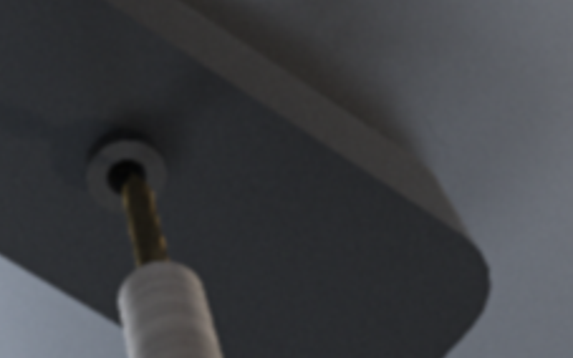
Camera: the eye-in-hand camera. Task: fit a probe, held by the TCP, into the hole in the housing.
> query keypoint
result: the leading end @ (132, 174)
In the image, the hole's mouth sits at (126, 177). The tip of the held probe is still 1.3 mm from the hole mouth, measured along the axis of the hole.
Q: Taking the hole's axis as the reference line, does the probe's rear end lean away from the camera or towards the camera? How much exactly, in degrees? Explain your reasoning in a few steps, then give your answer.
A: If it were straight, the probe would be seen about 25° from end-on
It's seen about 25° from end-on
Its rear end leans 25 - 25 = 0°
Answer: 0°
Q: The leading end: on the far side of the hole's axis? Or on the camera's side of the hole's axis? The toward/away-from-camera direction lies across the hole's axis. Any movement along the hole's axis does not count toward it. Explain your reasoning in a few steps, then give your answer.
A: Leading end at (132, 174), hole at (126, 177)
Gap along the axis ≈ 1.3 mm
Pushed straight in, it lands at (131, 169)
Its miss has a component of 6.7 px towards the camera
Scale that way ≈ 8.98 px/mm
Offset = 6.7 / 8.98 = 0.7 mm
Answer: camera's side
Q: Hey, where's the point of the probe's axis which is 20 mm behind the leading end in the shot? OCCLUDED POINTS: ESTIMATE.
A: (154, 267)
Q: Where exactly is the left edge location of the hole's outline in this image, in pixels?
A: (106, 182)
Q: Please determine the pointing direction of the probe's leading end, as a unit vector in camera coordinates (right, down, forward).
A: [0.00, -0.48, 0.88]
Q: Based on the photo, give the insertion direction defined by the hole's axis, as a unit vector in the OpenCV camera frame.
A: [0.00, -0.48, 0.88]
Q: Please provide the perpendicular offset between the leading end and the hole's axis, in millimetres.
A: 1.0
